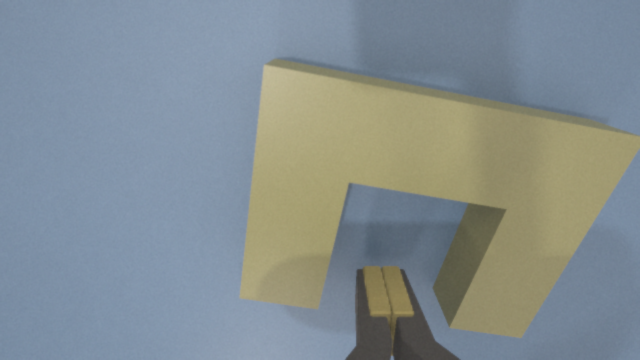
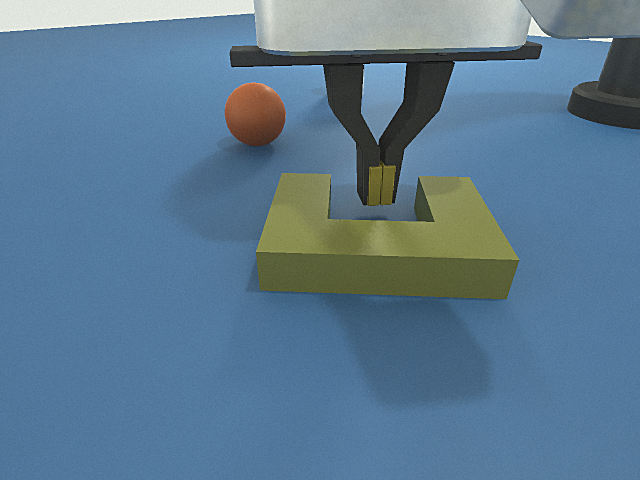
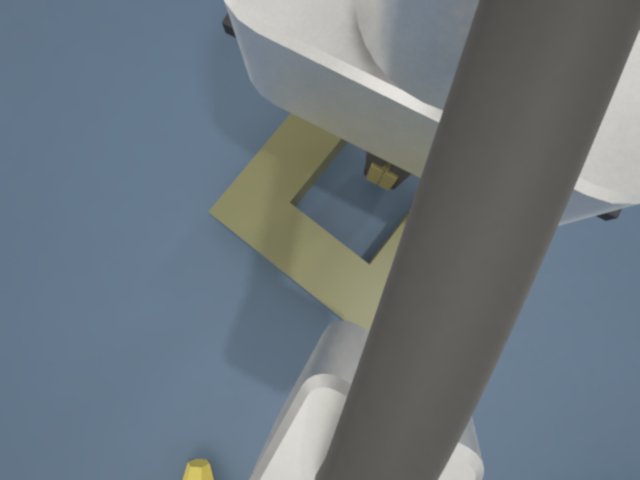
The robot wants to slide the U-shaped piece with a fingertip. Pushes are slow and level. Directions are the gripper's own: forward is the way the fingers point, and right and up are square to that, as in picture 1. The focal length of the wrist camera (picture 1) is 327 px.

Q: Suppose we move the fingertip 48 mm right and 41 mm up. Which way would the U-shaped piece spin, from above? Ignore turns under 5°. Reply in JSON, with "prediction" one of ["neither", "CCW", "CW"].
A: {"prediction": "CCW"}
